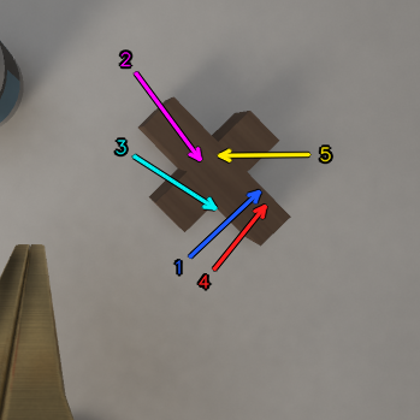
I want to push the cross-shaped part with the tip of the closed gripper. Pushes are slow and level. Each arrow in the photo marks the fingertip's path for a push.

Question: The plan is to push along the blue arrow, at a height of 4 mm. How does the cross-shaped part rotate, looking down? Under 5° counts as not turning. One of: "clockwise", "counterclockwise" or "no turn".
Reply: counterclockwise
